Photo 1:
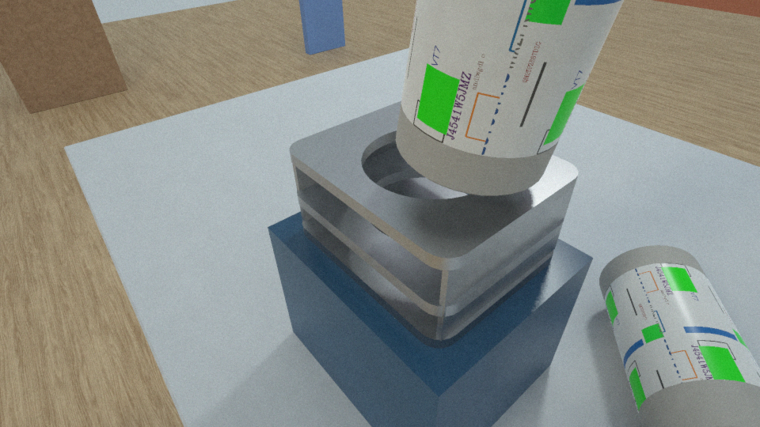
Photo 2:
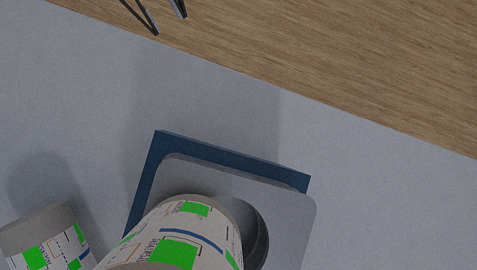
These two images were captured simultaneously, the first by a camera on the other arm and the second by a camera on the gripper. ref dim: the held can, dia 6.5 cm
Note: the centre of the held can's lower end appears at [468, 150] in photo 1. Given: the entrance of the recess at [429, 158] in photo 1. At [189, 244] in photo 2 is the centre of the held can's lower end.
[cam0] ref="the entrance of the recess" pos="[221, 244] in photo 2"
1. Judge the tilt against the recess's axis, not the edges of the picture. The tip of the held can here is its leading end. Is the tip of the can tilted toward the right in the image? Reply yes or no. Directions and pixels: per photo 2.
yes
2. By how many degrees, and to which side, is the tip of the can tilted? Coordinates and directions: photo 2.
9° to the right
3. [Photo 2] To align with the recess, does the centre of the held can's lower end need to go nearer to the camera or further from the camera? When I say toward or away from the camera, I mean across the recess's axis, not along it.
Further
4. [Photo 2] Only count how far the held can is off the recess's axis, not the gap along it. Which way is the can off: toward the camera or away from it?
Toward the camera, 10.5 mm.
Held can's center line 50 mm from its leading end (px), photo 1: [503, 34]
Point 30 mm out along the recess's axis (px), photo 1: [433, 100]
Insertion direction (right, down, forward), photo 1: [0.02, 0.78, 0.62]
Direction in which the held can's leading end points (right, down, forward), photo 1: [-0.11, 0.73, 0.68]
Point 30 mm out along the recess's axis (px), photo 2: [227, 262]
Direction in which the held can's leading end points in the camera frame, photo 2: [-0.02, -0.02, 1.00]
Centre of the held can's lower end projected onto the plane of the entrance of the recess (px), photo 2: [189, 237]
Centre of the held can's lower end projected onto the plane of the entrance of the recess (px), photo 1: [465, 177]
